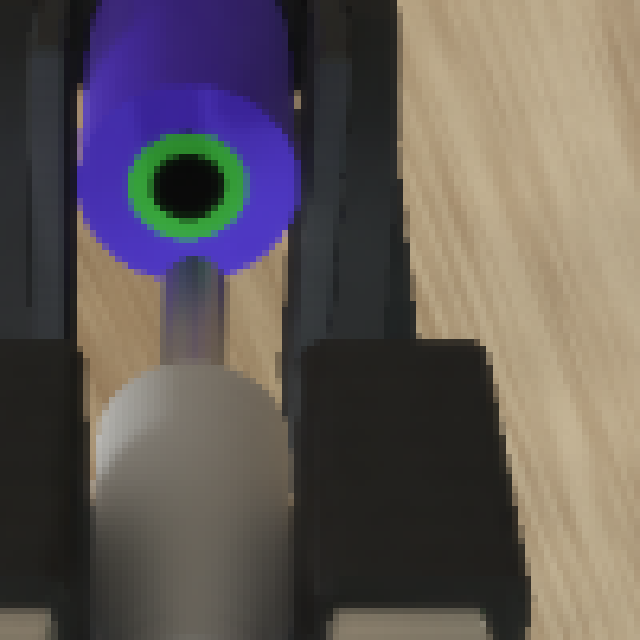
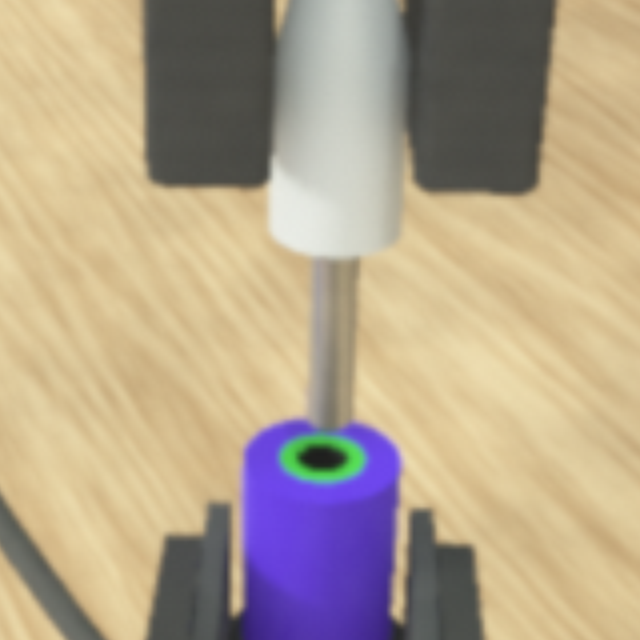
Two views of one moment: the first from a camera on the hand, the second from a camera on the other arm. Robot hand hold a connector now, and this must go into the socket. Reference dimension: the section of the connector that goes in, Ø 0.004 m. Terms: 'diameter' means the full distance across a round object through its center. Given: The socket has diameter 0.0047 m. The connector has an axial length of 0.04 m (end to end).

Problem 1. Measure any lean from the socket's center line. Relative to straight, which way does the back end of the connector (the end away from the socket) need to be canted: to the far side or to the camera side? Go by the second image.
Camera side

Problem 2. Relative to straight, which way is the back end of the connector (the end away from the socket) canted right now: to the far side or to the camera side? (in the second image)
Far side

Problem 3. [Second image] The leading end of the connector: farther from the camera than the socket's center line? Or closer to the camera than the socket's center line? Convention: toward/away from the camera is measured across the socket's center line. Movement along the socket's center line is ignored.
Closer

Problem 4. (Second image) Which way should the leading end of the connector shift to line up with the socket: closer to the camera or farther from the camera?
Farther

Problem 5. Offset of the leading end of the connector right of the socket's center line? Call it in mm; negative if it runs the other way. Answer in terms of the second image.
0.5

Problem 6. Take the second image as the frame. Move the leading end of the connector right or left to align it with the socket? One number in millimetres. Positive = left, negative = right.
0.5

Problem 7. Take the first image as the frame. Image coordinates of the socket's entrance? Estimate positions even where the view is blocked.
(187, 186)

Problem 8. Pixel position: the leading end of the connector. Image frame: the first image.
(194, 280)

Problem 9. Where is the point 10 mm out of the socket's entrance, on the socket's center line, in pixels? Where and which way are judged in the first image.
(187, 270)

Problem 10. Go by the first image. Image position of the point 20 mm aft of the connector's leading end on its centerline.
(192, 464)

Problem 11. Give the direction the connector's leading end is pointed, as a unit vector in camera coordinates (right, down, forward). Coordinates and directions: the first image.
[0.00, -0.60, 0.80]

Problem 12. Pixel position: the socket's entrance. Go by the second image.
(322, 458)

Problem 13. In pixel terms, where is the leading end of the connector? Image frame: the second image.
(329, 423)

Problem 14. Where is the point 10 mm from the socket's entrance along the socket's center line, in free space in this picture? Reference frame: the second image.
(326, 359)

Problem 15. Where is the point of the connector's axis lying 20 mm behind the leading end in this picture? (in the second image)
(336, 206)

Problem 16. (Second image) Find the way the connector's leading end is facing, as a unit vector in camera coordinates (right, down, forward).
[-0.03, 0.86, 0.51]

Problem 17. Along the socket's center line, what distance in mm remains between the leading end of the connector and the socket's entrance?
5.7 mm

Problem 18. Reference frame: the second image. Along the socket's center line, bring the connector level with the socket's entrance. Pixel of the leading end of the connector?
(327, 479)

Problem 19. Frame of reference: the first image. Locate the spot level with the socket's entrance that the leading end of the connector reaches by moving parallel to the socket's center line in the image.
(194, 233)
